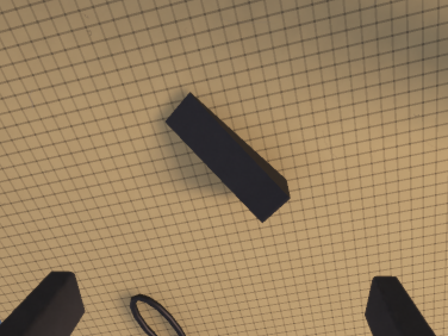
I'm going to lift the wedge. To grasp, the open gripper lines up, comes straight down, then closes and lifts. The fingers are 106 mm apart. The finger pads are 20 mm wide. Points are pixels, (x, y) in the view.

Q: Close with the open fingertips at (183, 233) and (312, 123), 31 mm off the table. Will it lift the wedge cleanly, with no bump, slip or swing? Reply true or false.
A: false
